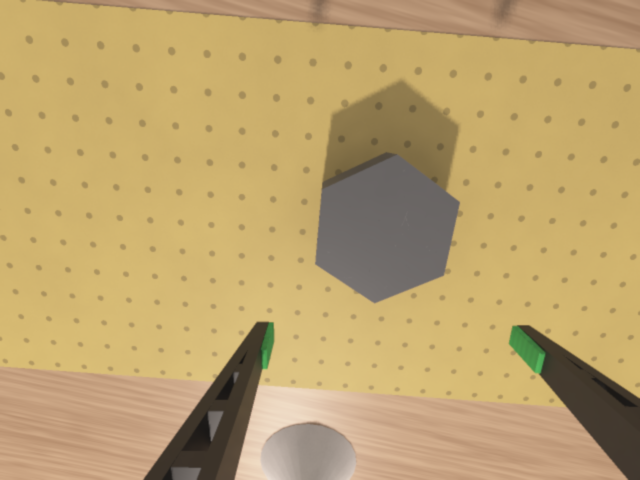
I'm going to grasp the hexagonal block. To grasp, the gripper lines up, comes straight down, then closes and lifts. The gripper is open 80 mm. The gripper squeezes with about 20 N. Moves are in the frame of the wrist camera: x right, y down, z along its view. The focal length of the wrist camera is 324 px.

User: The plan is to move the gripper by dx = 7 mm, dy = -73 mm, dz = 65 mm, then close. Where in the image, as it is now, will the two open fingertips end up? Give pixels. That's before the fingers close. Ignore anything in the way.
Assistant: (305, 163) and (452, 164)

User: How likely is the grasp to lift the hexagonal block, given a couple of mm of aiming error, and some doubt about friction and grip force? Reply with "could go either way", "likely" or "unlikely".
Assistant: unlikely

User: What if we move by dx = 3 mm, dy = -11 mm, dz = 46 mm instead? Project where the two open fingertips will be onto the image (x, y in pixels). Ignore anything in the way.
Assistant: (294, 281) and (461, 283)

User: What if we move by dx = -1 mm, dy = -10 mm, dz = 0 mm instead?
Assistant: (271, 300) and (506, 303)
